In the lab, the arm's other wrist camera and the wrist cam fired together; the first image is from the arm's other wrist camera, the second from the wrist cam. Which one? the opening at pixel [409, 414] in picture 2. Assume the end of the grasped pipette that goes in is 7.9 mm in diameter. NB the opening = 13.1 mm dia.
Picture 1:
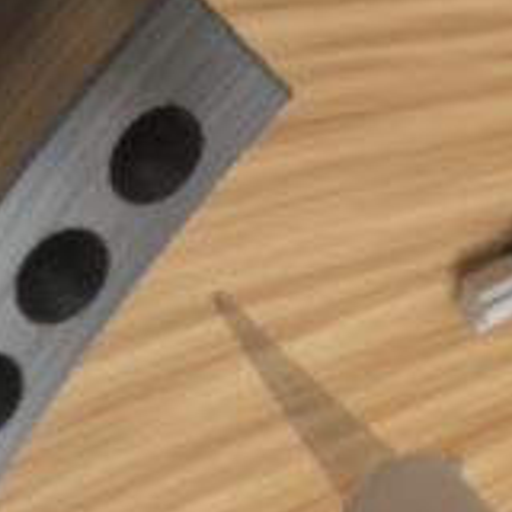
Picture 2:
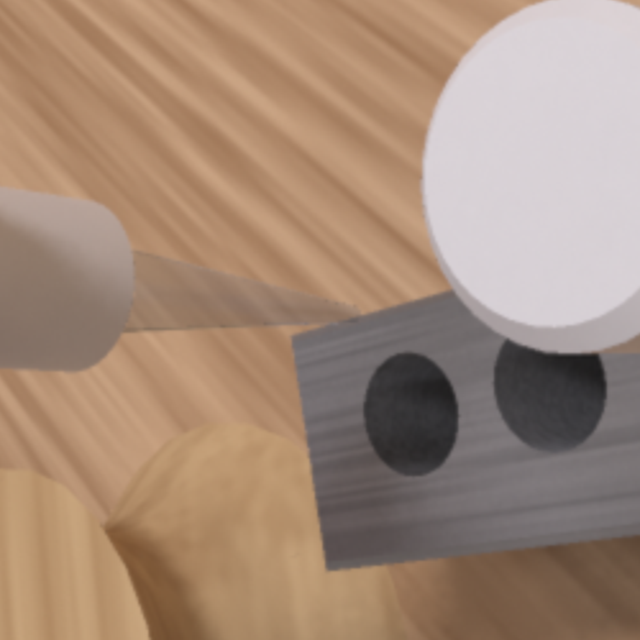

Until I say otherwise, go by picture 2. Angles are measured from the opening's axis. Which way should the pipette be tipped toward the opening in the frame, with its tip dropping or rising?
rising
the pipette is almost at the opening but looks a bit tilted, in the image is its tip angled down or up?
its tip is angled down.
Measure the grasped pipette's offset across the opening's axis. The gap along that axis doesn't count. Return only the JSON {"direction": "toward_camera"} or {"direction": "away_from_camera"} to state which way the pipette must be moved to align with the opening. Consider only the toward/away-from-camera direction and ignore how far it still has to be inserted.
{"direction": "away_from_camera"}
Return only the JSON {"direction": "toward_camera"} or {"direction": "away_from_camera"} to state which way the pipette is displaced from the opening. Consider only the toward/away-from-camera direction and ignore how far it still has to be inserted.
{"direction": "toward_camera"}
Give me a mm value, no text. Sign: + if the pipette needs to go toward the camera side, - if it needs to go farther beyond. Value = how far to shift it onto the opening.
-5.9
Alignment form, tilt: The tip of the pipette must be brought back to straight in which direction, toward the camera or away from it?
The tip must be brought back 4° toward the camera.
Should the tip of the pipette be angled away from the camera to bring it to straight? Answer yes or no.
no
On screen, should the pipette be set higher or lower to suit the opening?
lower
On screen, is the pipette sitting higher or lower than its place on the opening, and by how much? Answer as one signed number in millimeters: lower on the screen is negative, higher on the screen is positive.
+10.2 mm
